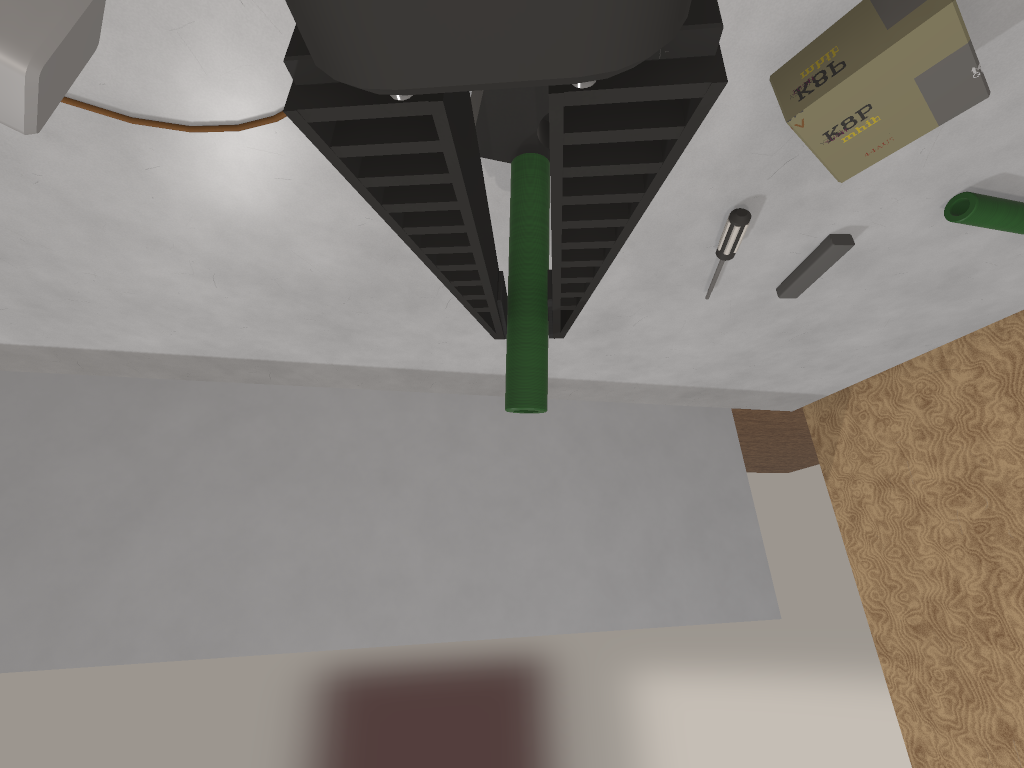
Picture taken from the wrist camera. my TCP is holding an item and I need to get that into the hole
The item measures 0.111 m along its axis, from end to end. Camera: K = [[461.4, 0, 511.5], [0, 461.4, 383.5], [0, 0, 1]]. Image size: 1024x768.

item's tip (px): [530, 165]
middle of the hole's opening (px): [560, 130]
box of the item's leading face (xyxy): [511, 152, 550, 177]
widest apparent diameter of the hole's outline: 48 px
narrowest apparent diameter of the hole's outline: 41 px
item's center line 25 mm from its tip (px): [529, 217]
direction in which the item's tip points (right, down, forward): [0.02, -0.99, 0.16]
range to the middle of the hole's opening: 22.4 cm
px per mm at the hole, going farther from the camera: 2.1
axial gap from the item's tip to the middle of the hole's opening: 3.8 mm
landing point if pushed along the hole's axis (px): [530, 159]

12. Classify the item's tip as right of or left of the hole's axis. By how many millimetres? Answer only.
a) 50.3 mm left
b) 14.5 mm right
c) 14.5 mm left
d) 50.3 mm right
c

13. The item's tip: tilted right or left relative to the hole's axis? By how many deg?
5° right

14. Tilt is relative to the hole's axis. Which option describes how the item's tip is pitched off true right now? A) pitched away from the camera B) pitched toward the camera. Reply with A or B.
B

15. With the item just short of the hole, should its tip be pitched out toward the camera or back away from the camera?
Back away from the camera

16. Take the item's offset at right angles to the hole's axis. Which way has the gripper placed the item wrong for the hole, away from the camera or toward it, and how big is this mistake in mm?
Away from the camera, 12.3 mm.

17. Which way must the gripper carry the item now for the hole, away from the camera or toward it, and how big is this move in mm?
Toward the camera, 12.3 mm.
